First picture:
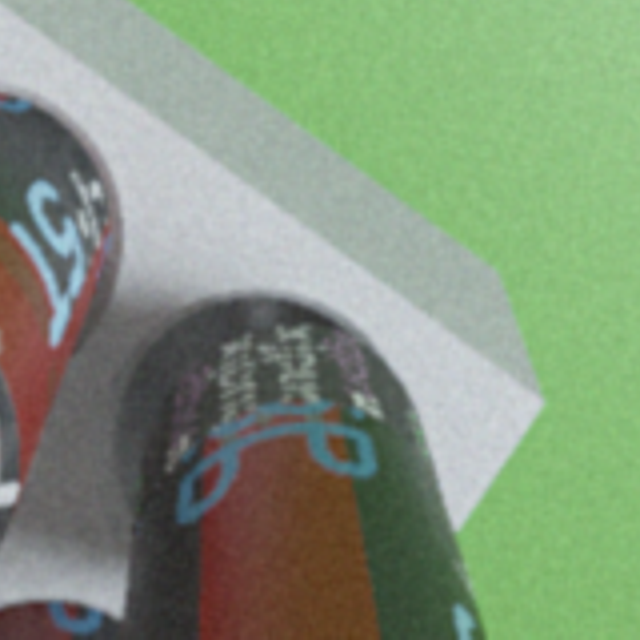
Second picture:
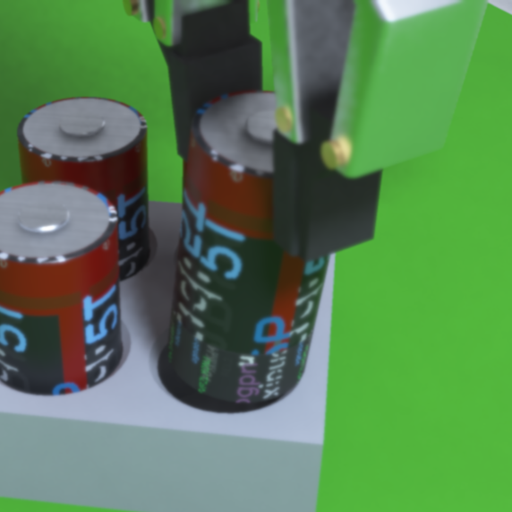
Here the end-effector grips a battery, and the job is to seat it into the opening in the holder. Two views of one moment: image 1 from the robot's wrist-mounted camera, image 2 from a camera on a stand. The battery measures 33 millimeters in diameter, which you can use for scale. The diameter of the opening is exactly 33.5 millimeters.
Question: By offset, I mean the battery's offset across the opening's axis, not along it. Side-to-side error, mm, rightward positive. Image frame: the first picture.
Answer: 3.8 mm
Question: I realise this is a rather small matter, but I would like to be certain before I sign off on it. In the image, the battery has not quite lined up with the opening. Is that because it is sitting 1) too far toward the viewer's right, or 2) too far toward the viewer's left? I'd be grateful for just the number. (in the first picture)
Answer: 1
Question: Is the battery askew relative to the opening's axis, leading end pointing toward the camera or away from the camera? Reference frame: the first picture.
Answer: Away
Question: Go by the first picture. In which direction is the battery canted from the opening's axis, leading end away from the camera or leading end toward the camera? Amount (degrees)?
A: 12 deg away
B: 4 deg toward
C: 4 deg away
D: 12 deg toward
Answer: C
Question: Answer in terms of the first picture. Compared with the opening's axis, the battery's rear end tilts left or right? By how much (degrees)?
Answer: Right, 4 deg
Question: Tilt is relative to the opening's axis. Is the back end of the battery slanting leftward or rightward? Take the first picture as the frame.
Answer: It slants rightward.
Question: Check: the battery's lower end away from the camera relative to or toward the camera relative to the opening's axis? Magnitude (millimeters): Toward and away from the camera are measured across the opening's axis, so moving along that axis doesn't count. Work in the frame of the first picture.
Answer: Toward, 0.6 mm
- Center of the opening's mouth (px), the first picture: (253, 451)
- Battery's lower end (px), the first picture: (285, 475)
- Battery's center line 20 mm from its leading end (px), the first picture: (298, 618)
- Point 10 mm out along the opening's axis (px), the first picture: (249, 517)
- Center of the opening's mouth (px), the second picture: (226, 360)
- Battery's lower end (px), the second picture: (236, 353)
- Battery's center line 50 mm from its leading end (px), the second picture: (265, 176)
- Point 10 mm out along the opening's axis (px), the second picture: (227, 327)
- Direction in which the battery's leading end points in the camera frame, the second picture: [-0.07, 0.74, 0.67]
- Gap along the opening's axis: 4.7 mm
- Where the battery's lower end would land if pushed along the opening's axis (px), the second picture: (235, 368)
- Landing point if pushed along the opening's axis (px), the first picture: (286, 446)
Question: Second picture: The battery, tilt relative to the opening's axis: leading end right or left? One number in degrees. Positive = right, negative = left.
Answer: -5
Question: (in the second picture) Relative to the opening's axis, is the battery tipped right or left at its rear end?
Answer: Right
